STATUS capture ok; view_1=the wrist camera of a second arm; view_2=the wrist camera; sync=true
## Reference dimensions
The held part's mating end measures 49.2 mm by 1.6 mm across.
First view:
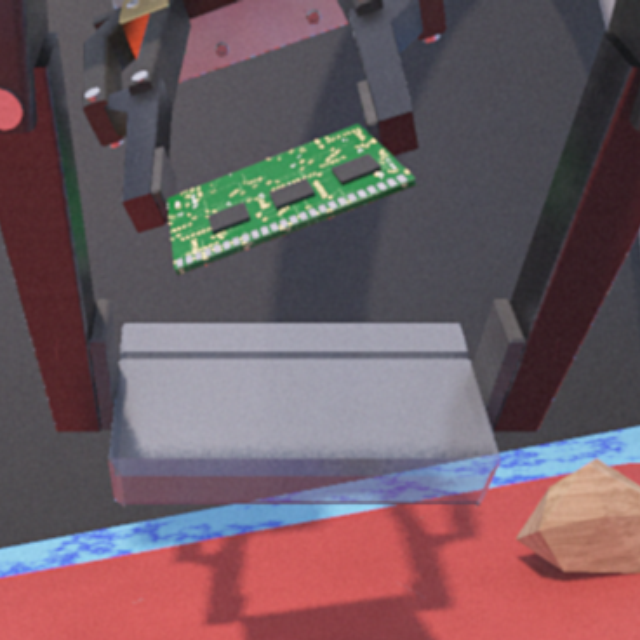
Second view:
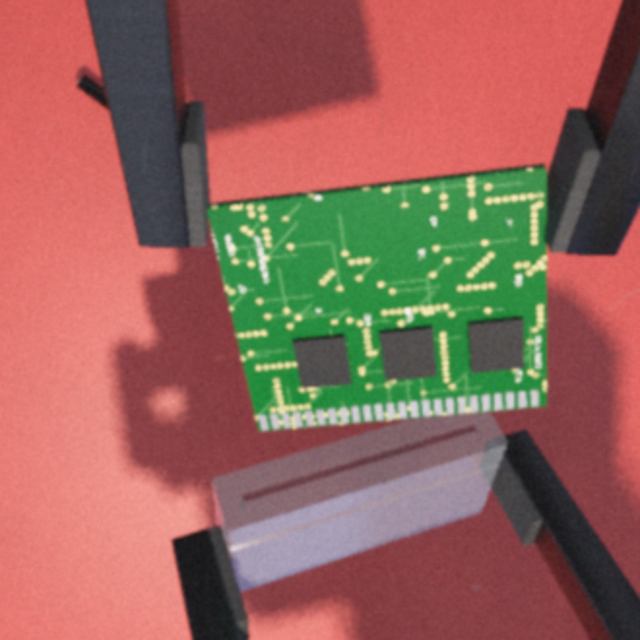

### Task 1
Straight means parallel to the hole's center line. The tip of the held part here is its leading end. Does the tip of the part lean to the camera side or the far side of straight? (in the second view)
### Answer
It leans to the camera side, by 12°.
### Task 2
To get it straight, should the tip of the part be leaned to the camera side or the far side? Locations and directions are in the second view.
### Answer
Lean it 12° to the far side.
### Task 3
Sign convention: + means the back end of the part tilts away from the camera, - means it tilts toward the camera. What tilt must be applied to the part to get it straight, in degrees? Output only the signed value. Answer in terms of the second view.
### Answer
-12
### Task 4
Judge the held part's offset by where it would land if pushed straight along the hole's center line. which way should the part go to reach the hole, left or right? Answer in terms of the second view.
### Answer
left
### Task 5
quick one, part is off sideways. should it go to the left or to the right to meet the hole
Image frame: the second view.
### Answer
to the left
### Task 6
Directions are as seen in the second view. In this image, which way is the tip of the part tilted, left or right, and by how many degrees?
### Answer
Right, 12 degrees
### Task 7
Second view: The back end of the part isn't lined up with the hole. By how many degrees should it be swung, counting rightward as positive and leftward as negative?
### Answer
+12°
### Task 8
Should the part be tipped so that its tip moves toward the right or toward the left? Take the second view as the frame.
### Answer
Its tip should move toward the left.
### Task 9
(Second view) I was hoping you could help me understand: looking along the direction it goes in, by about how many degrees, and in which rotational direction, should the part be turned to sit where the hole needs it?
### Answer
19° counterclockwise
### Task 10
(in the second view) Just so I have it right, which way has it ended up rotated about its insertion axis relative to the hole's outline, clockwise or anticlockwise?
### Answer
Clockwise
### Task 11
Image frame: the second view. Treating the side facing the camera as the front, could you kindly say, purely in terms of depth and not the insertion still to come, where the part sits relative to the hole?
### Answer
In front of it
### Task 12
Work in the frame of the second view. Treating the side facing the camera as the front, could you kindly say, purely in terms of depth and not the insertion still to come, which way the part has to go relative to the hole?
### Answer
Toward the back
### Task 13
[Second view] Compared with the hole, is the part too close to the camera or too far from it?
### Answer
Too close
